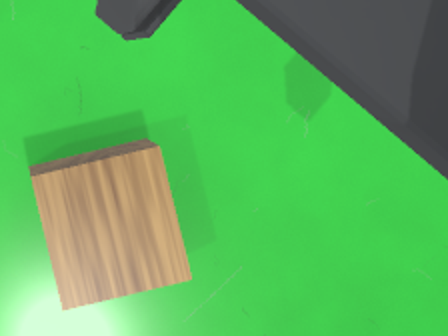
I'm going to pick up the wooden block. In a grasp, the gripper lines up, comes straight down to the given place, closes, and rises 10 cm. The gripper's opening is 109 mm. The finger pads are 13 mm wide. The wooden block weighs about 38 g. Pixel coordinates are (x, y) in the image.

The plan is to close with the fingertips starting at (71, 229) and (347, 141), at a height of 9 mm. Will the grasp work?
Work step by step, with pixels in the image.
Way in: a finger hits the wooden block at (76, 258).
Answer: No.
